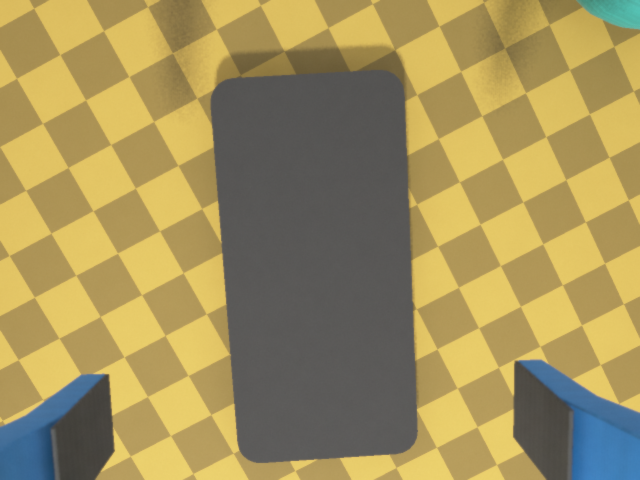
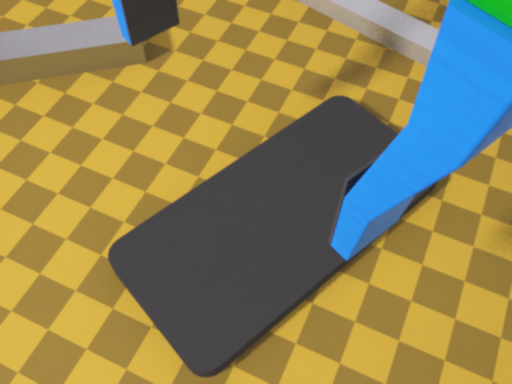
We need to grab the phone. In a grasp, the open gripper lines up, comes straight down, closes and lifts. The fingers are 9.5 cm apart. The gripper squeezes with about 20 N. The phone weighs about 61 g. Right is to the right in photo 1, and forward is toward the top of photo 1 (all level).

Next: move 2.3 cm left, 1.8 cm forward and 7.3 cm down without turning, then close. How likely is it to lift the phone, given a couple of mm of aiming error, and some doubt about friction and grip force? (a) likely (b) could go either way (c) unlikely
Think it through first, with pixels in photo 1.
Open fingertips: (118, 279) and (380, 272)
Their height above the table: 0.4 cm
Way in: a finger hits the phone at (384, 300).
Answer: c

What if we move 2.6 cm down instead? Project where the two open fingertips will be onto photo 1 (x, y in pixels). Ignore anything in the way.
(146, 373) and (481, 362)
